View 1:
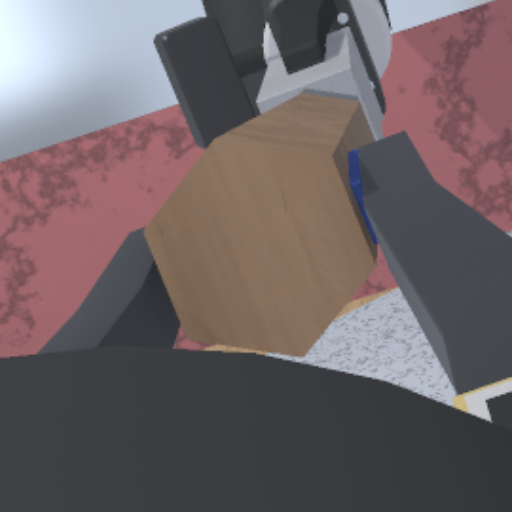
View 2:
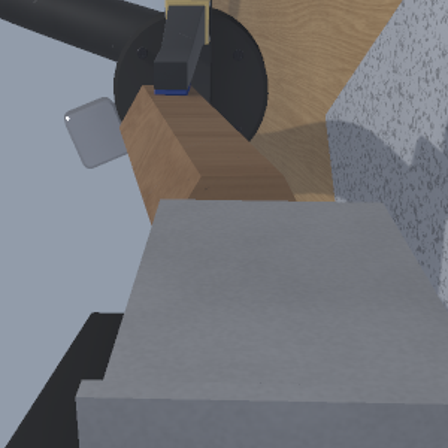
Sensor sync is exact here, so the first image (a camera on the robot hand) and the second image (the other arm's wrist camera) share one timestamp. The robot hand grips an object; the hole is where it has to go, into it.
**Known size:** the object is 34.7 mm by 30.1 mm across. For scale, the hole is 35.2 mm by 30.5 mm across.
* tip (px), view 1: (323, 147)
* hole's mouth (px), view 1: (323, 136)
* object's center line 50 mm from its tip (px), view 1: (308, 170)
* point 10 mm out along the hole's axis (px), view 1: (323, 145)
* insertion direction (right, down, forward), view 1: [-0.01, -0.24, 0.97]
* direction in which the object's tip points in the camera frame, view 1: [0.05, -0.05, 1.00]
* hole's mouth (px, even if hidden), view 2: (267, 289)
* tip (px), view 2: (239, 245)
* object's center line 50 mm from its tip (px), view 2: (202, 185)
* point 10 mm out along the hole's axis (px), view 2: (265, 269)
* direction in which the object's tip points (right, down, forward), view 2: [0.18, 0.41, -0.89]
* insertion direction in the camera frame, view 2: [-0.02, 0.42, -0.91]
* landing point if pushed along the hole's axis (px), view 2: (240, 299)
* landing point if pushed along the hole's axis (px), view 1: (324, 120)
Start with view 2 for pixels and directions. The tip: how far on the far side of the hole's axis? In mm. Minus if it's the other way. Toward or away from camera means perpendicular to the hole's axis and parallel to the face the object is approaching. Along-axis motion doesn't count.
1.6
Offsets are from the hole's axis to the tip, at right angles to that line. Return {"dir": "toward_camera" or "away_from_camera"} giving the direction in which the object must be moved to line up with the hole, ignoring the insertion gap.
{"dir": "toward_camera"}
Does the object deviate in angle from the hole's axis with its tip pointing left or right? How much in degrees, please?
right, 12 degrees
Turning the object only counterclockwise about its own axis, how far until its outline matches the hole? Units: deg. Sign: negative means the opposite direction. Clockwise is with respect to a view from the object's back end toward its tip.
-1
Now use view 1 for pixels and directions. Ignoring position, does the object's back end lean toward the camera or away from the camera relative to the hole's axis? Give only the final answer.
toward
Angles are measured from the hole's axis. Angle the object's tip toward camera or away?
toward
